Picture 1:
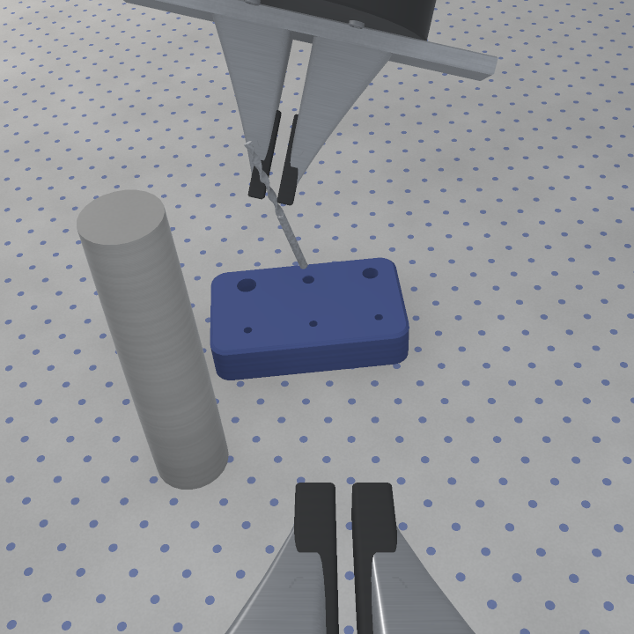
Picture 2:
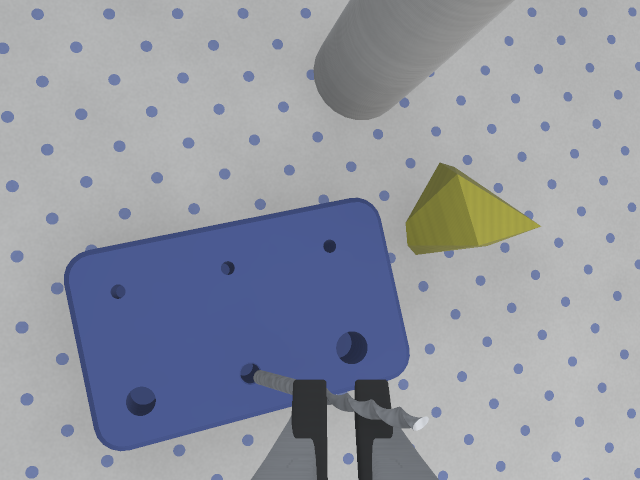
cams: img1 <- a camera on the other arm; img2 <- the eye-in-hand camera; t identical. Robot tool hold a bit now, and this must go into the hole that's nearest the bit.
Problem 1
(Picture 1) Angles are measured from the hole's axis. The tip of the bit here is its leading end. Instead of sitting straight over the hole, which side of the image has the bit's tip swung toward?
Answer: Right
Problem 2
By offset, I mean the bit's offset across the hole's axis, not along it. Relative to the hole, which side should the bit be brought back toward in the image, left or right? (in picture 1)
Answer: Right
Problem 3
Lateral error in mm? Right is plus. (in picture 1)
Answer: -1.2 mm
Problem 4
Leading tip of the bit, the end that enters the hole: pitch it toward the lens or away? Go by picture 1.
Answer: Away
